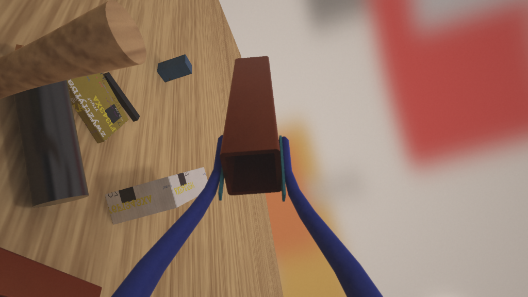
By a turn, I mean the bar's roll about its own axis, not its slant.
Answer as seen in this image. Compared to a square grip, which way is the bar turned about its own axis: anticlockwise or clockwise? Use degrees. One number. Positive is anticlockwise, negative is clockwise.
7
